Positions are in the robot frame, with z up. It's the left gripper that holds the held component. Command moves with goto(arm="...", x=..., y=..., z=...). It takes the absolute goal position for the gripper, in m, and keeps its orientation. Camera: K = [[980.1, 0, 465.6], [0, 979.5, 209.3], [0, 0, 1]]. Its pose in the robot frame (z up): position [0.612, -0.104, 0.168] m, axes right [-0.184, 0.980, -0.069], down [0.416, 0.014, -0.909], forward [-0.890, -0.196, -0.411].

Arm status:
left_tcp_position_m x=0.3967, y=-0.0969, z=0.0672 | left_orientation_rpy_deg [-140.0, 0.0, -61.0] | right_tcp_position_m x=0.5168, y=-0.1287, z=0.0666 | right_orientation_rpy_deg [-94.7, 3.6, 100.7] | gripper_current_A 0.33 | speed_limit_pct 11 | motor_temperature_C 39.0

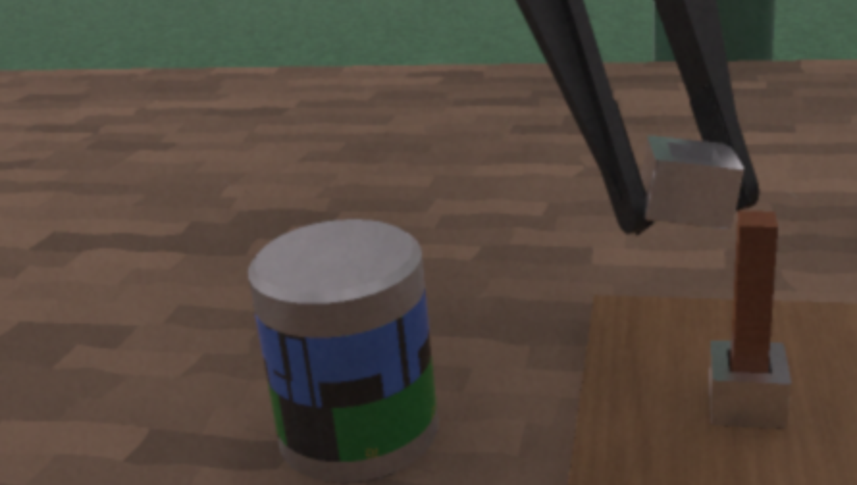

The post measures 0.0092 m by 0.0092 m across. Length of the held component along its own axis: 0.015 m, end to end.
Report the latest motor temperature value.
39.0 C

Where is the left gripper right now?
x=0.3967, y=-0.0969, z=0.0672

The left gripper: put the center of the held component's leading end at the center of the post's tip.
goto(arm="left", x=0.3799, y=-0.0781, z=0.0574)

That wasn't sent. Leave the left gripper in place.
goto(arm="left", x=0.3967, y=-0.0969, z=0.0672)
